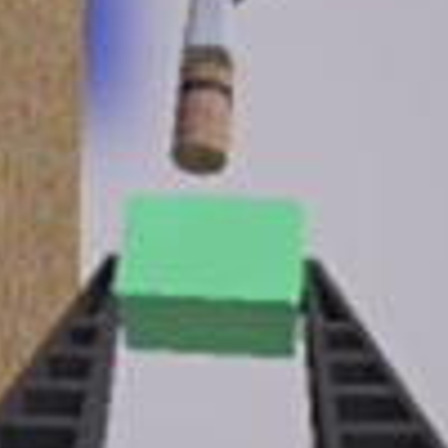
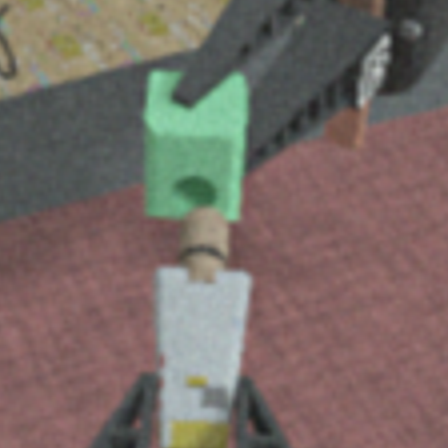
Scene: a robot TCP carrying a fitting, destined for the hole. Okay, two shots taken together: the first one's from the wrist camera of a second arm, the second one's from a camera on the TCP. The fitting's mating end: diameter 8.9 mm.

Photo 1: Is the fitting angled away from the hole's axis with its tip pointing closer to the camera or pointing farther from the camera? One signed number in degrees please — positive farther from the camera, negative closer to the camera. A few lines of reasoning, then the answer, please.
Tip at (199, 160)
30 mm back along its center line: (212, 13)
If it were straight, that would be at (212, 13)
The difference has a component of 0.0 px closer to the camera
At about 3.97 px/mm, that's 0.0 / 3.97 = 0.0 mm
Its rear end leans asin(0.0 / 30) = 0° that way
Answer: 0
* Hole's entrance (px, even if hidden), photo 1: (190, 219)
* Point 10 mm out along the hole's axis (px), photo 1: (195, 164)
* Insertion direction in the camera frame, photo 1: [-0.09, 0.85, -0.52]
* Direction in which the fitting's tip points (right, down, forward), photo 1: [-0.09, 0.85, -0.52]
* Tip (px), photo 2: (204, 223)
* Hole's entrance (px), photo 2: (194, 193)
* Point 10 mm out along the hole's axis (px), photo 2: (191, 229)
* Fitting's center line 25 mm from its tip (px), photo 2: (199, 323)
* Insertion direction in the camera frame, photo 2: [0.07, -0.76, 0.64]
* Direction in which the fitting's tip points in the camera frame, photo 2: [0.07, -0.76, 0.64]
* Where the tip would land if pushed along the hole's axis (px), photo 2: (205, 191)
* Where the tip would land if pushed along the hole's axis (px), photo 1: (194, 211)
